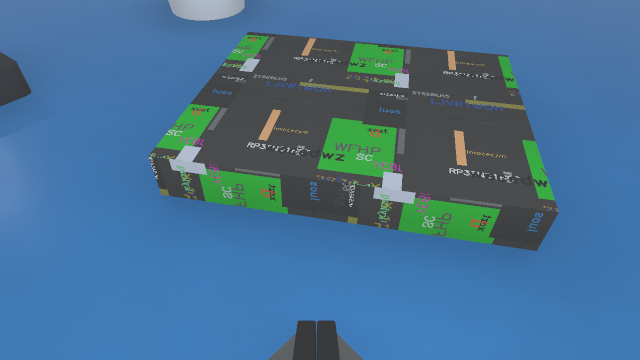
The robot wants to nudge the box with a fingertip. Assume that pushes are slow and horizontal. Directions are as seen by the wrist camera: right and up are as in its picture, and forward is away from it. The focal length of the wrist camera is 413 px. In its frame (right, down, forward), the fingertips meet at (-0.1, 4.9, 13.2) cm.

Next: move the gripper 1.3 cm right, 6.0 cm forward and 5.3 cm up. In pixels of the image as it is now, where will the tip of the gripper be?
(346, 170)

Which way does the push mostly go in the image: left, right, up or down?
up

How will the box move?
It slides along with almost no turn.

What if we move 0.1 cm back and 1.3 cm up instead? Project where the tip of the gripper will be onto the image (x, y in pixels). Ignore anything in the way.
(316, 294)

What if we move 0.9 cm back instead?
(316, 345)

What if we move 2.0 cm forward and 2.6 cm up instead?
(316, 241)

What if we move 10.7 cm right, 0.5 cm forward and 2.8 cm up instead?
(638, 242)
